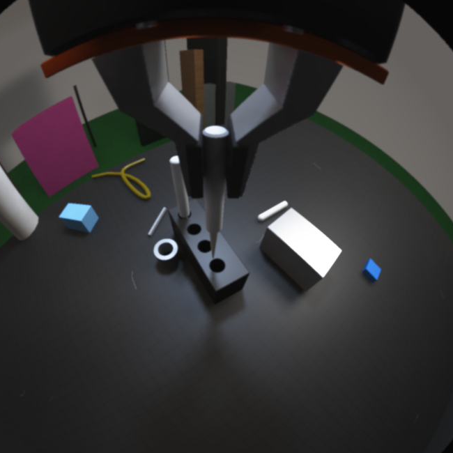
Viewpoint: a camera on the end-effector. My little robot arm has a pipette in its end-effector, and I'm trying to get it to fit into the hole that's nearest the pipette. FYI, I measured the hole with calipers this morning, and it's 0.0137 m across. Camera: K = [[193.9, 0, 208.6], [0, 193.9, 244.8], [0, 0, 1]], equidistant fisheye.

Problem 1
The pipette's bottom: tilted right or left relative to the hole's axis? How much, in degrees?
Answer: 0 degrees

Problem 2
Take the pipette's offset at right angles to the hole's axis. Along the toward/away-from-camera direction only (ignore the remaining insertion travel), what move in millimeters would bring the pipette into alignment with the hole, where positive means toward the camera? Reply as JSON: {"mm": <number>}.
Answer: {"mm": 3.2}

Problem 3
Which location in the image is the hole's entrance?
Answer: [217, 265]

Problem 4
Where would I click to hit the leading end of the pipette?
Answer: [213, 257]

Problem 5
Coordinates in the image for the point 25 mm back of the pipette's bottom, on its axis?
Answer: [213, 240]

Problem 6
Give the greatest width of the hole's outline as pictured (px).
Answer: 16 px

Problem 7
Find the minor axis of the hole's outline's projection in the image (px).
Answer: 15 px

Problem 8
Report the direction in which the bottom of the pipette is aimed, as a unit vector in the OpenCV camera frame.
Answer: [0.01, 0.53, 0.85]

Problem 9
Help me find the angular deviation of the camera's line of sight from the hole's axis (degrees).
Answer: 26 degrees

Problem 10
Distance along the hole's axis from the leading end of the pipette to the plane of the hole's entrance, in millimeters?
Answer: 7.4 mm

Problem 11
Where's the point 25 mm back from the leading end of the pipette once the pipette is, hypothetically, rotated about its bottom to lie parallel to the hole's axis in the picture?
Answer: [213, 240]

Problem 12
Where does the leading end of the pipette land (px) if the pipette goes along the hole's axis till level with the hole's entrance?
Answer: [213, 261]
